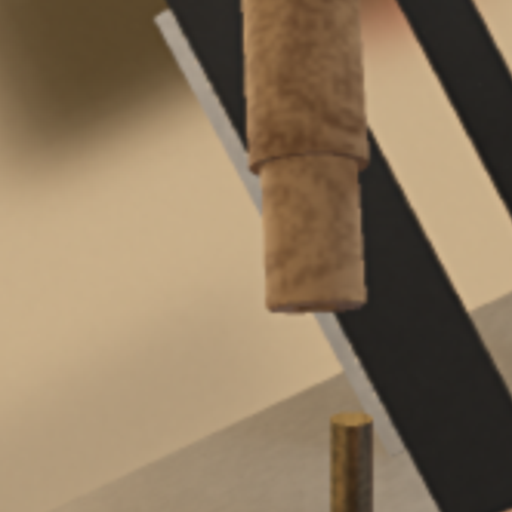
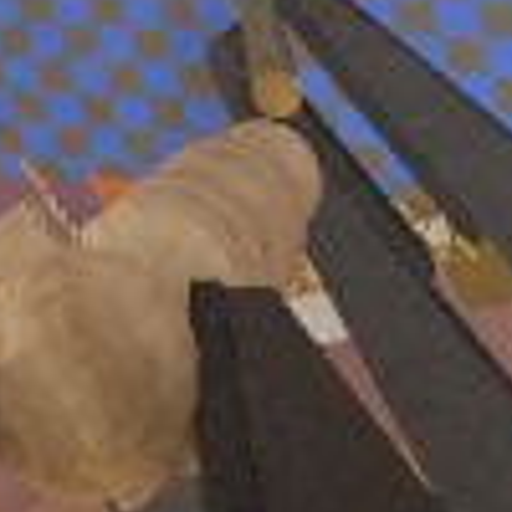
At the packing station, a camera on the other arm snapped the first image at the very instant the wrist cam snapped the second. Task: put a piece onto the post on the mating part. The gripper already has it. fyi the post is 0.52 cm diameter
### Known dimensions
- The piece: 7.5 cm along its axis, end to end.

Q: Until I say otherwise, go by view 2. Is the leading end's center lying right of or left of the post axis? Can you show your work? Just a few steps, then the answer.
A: Leading end at x=263, y=179, post at x=277, y=94
Gap along the axis ≈ 13.7 mm
Pushed straight on, it lands at x=254, y=126
Its miss has a component of 28.3 px left
Scale that way ≈ 9.28 px/mm
Offset = 28.3 / 9.28 = 3.0 mm
Answer: left
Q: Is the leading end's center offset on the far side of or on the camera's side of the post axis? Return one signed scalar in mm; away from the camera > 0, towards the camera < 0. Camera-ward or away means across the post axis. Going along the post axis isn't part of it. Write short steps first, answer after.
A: View 2: leading end at x=263, y=179, post at x=277, y=94
View 1: leading end at x=316, y=308, post at x=351, y=418
Let g be the gap along the axis, d the offset away from view 2's camera, and s the offset to the right in view 2
s ≈ -3.0 mm
In view 2 it looks 7.7 mm out along the axis: 0.36 g + 0.93 d + 0.02 s = 7.7
In view 1 it looks 12.6 mm out along the axis: 0.95 g - 0.27 d - 0.15 s = 12.6
Solving: g = 13.7 mm, d = 3.1 mm
Answer: 3.1
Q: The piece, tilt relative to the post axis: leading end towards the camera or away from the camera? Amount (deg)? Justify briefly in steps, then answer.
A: Leading end at x=263, y=179
50 mm back along its center line: x=143, y=306
If it were straight, that would be at x=310, y=460
The difference has a component of 161.7 px towards the camera
At about 12.98 px/mm, that's 161.7 / 12.98 = 12.5 mm
Its back end leans asin(12.5 / 50) = 14° that way, so its leading end points away from the camera
Answer: away, 14°
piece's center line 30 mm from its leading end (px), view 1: x=303, y=64
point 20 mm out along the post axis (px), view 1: x=351, y=253
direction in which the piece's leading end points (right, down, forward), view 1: [0.06, 0.97, -0.23]
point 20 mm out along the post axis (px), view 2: x=293, y=171
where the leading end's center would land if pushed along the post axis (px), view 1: x=316, y=421
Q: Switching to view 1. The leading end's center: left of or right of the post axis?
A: left
